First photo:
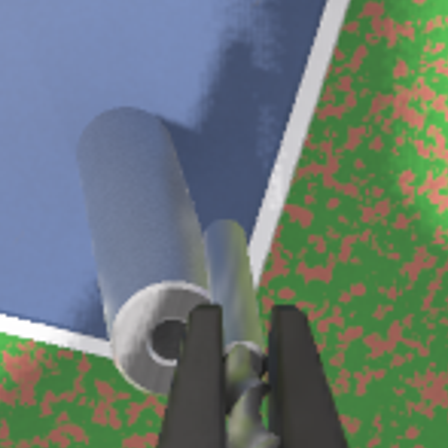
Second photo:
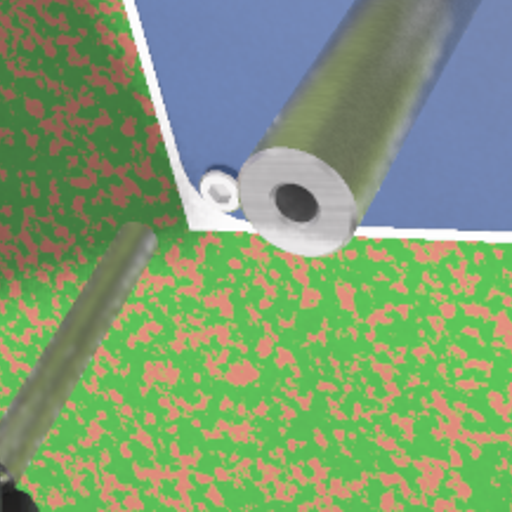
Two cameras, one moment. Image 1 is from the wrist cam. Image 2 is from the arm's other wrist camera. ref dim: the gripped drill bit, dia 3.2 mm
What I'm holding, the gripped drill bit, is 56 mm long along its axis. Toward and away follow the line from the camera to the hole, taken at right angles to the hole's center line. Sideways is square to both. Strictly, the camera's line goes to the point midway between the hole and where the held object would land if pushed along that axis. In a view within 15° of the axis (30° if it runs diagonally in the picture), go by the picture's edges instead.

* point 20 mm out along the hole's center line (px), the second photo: [193, 370]
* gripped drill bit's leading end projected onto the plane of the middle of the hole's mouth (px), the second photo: [167, 198]
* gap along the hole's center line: 5.2 mm
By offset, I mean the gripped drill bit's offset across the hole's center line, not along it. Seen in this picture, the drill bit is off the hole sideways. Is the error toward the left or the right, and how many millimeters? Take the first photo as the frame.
Toward the right, 6.1 mm
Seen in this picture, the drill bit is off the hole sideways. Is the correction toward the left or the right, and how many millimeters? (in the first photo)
Toward the left, 6.1 mm
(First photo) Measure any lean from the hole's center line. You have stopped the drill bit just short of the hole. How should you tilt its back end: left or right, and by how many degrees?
Right, 4°
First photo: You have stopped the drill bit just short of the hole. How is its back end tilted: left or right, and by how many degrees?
Left, 4°
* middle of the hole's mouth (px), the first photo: [172, 341]
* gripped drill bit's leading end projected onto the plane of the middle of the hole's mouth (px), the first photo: [216, 215]
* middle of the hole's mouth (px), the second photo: [294, 205]
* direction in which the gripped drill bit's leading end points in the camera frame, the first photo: [0.00, -0.23, 0.97]
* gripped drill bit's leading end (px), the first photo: [224, 237]
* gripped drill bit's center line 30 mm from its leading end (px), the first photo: [246, 394]
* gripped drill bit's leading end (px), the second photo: [140, 235]
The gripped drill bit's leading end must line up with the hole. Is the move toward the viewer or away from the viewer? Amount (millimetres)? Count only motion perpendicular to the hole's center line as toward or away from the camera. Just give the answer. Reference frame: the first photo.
away, 9.1 mm
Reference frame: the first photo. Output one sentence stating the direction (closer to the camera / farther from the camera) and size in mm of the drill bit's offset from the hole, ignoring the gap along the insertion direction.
The drill bit is 9.1 mm closer to the camera.
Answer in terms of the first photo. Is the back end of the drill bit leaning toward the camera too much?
Yes
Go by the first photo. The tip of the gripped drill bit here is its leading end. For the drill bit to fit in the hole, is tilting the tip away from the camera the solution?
No
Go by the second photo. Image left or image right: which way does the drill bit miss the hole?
Image left
